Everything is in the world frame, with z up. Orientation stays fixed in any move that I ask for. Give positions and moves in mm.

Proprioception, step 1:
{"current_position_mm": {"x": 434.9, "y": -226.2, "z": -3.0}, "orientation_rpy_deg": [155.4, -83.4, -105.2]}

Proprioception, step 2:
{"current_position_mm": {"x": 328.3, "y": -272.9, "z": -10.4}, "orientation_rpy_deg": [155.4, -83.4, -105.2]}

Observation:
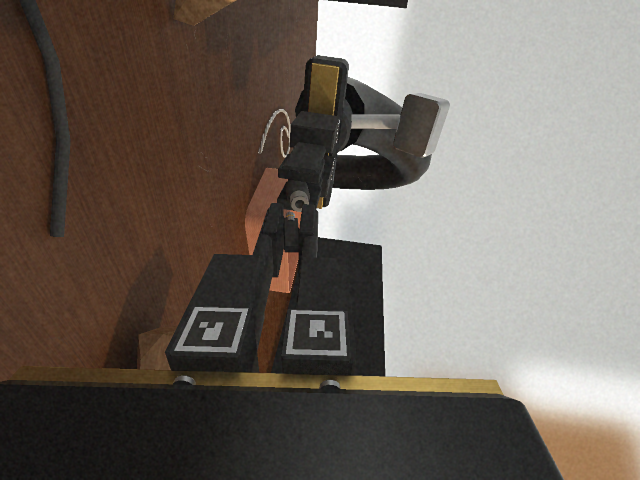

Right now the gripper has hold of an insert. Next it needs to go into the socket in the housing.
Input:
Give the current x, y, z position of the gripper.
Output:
{"x": 328.3, "y": -272.9, "z": -10.4}
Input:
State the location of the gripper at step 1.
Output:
{"x": 434.9, "y": -226.2, "z": -3.0}
